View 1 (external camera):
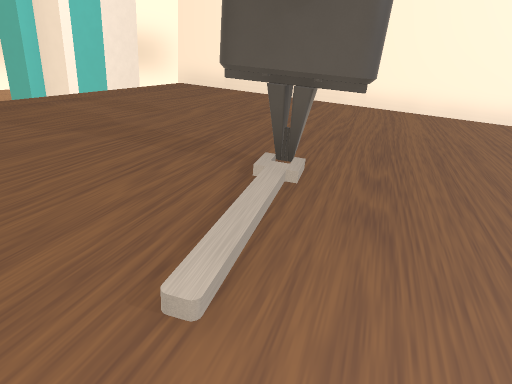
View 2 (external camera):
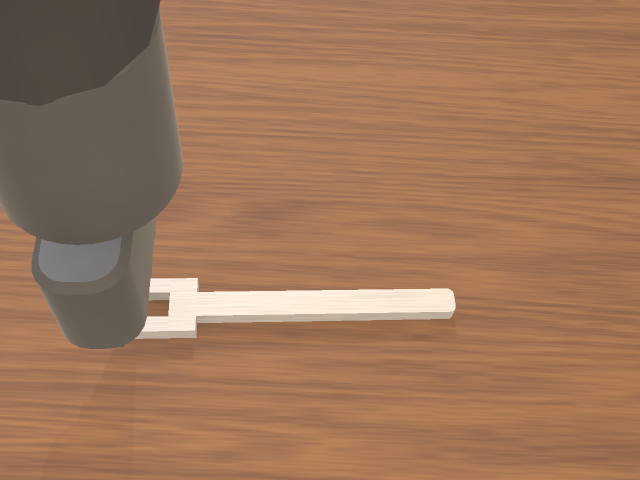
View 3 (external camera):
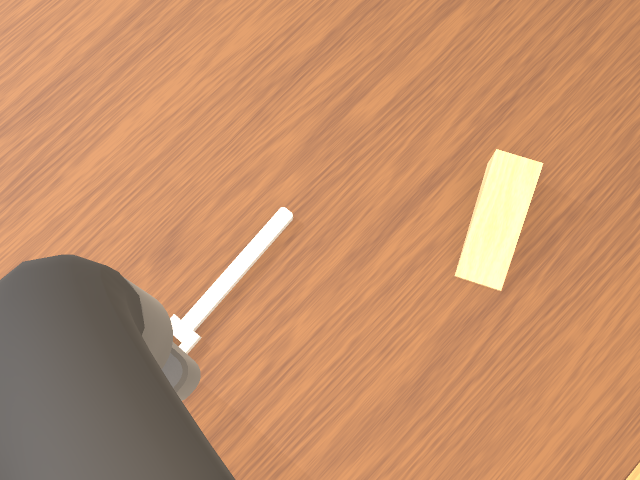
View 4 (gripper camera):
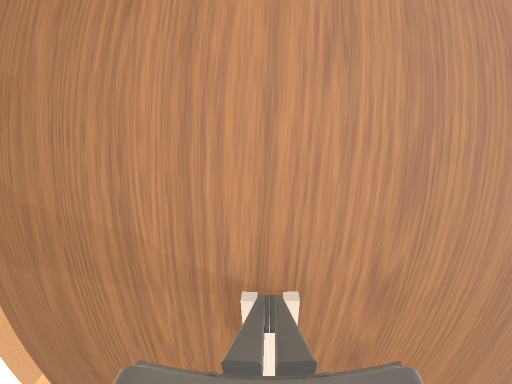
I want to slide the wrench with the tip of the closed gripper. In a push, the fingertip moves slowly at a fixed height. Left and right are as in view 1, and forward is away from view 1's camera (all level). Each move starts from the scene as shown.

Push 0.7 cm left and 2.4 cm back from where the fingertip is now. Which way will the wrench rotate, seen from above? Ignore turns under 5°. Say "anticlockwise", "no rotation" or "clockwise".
no rotation

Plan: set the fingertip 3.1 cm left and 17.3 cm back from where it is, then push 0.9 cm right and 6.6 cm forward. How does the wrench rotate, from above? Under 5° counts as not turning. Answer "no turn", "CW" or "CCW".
no turn

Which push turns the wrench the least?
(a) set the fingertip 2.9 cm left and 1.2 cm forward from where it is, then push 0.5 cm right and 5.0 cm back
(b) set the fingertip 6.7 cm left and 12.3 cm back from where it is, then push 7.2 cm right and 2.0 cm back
(a)

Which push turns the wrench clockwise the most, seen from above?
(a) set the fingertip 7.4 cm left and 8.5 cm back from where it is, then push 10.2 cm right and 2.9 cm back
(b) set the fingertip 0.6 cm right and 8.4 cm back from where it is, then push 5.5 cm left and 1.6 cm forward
(b)

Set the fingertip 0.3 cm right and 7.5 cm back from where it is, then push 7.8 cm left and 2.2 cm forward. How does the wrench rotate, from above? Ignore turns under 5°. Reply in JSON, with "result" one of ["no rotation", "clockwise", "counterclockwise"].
{"result": "counterclockwise"}

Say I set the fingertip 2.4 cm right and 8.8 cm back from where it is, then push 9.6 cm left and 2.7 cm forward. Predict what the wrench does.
It slides, and turns clockwise by about 30° (seen from above).

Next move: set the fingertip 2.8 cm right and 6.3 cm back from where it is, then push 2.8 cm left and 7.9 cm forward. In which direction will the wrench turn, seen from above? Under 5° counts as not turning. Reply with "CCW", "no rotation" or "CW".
CCW

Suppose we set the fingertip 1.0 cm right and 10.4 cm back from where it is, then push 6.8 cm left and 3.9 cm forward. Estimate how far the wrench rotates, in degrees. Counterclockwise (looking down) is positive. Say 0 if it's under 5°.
-37

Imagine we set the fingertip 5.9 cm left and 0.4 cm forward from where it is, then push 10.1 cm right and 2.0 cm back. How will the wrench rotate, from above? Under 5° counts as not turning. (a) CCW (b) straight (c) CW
c

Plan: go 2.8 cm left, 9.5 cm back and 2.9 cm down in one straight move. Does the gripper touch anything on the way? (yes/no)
yes

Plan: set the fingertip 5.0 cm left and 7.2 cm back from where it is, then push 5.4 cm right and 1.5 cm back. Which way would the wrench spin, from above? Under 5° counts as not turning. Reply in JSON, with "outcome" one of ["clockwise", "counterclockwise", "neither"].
{"outcome": "counterclockwise"}

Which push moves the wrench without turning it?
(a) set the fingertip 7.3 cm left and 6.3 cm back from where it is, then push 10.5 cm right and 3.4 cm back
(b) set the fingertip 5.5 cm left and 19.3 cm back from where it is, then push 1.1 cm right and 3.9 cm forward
(b)
